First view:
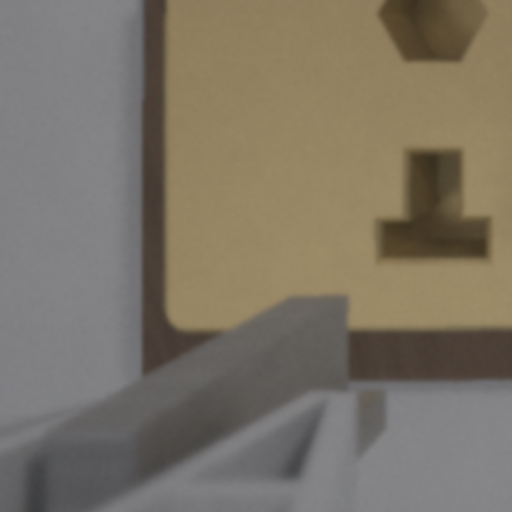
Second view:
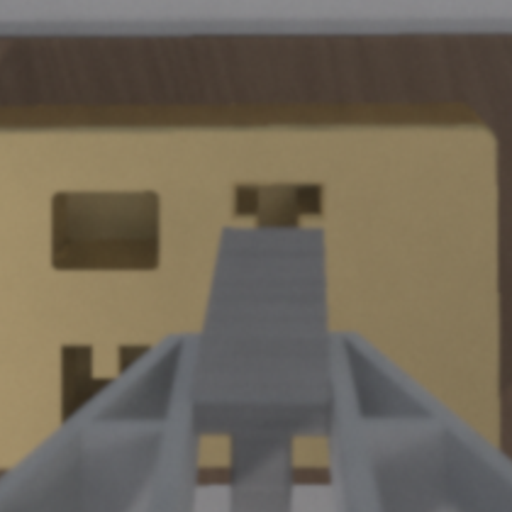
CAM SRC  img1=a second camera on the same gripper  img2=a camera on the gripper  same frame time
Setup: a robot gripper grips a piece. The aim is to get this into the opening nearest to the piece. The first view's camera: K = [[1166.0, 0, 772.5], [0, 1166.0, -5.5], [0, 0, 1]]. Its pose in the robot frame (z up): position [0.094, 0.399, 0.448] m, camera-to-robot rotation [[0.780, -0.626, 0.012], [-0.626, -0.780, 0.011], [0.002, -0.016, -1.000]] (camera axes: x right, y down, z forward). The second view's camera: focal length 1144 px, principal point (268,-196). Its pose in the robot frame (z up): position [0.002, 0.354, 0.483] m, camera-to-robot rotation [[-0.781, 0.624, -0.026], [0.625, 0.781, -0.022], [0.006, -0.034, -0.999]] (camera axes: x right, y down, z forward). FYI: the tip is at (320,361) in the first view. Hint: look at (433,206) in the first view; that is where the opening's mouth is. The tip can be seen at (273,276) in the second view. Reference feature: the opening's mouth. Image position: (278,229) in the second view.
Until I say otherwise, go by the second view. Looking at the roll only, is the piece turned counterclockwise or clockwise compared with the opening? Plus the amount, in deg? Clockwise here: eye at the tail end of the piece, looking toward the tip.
0°
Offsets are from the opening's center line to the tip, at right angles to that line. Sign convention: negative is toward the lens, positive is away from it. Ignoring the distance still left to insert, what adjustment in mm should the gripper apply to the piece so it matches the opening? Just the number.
8
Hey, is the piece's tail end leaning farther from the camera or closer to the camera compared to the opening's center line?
farther
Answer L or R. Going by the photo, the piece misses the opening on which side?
L
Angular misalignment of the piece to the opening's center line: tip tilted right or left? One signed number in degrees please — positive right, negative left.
2
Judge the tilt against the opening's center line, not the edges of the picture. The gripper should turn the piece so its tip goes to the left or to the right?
So the tip goes to the left.
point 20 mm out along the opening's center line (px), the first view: (385,233)
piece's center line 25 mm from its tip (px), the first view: (212,443)
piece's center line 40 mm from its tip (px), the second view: (261,448)
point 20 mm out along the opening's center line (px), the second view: (280,274)
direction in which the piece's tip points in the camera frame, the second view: [0.03, 0.00, 1.00]
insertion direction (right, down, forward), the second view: [-0.01, 0.03, 1.00]
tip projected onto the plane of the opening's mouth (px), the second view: (270,179)
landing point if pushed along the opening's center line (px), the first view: (442,267)
